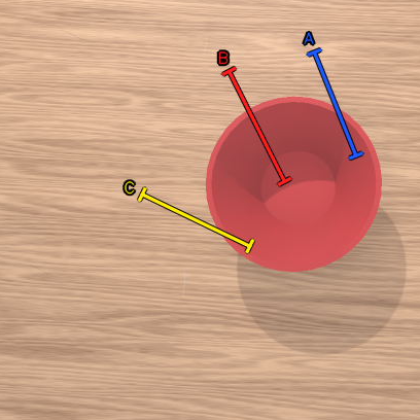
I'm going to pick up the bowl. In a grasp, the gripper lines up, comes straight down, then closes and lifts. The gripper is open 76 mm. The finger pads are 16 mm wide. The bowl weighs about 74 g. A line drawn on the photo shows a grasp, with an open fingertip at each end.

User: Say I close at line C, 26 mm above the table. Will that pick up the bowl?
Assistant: No
